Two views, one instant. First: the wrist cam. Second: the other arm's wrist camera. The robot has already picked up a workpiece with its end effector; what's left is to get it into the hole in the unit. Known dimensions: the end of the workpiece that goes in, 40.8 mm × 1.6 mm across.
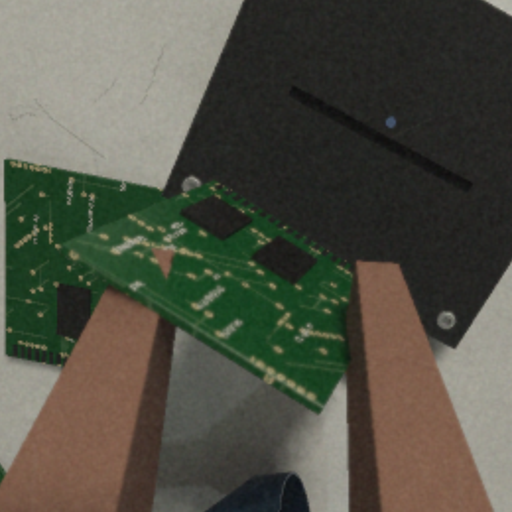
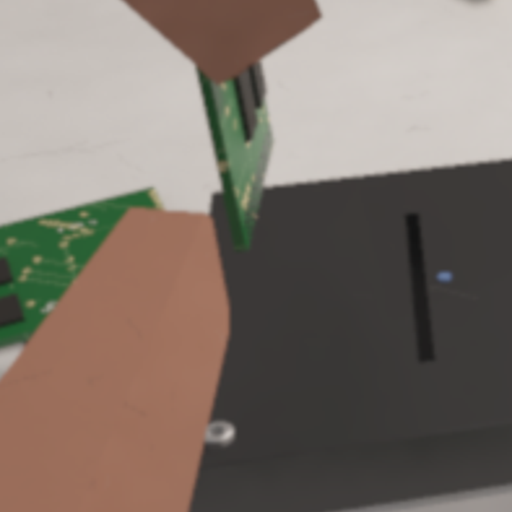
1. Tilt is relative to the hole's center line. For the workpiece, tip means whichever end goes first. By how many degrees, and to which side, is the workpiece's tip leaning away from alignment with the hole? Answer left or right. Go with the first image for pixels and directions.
6 degrees, right
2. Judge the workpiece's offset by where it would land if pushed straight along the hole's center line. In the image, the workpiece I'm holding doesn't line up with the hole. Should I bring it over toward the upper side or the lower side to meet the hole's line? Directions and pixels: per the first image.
upper
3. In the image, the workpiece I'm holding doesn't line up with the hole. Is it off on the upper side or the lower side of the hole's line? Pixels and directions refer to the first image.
lower
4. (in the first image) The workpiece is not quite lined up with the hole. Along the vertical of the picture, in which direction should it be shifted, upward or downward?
Upward
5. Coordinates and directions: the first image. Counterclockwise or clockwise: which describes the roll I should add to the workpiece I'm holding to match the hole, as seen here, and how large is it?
Counterclockwise, 2°.
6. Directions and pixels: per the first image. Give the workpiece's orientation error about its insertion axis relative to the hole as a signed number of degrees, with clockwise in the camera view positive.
2°
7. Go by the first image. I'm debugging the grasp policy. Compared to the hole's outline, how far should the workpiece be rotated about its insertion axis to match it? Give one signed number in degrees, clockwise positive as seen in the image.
-2°
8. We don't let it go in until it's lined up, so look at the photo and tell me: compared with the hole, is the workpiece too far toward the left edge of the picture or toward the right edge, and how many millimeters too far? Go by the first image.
Toward the left edge, 14.2 mm
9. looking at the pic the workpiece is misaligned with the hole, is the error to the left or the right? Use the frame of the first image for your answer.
to the left
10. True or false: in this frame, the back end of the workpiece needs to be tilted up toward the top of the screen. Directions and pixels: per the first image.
False
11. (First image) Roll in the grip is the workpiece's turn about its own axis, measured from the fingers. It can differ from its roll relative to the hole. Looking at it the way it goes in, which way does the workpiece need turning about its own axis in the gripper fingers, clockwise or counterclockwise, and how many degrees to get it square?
25° counterclockwise
